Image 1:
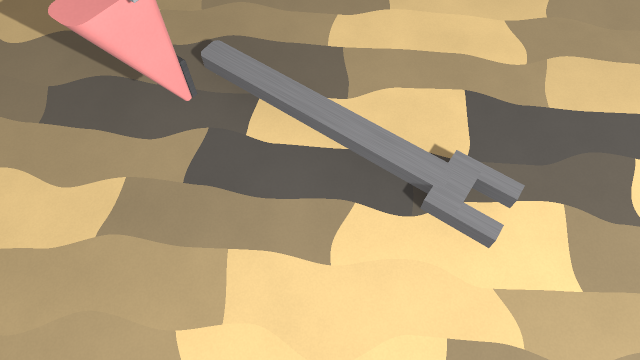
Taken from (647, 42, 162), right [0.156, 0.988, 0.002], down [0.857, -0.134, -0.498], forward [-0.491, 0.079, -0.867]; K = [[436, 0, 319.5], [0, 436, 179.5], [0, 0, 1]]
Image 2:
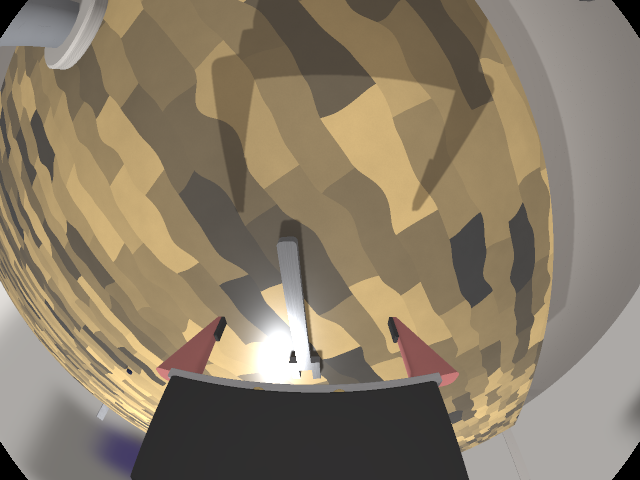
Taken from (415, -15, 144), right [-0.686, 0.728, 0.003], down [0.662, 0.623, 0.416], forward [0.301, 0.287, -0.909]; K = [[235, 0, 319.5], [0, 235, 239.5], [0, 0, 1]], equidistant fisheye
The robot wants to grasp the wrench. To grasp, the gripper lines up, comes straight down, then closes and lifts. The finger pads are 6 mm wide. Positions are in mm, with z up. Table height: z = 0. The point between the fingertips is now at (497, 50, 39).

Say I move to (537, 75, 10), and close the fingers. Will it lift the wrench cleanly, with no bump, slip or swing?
No

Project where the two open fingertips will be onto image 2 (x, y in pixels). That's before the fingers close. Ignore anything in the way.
(238, 334) and (359, 336)
